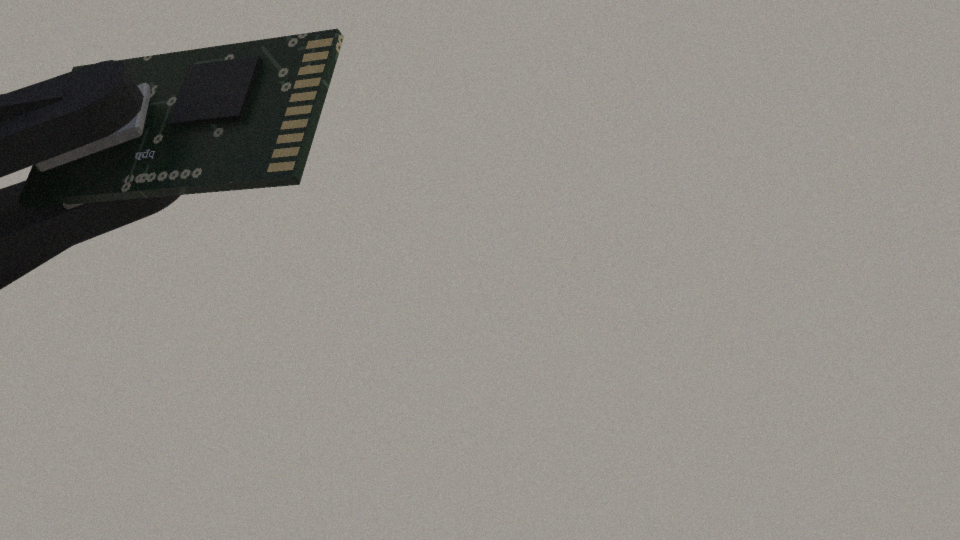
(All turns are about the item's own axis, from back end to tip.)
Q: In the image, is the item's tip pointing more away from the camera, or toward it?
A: toward
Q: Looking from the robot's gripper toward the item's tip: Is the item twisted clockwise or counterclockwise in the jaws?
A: clockwise
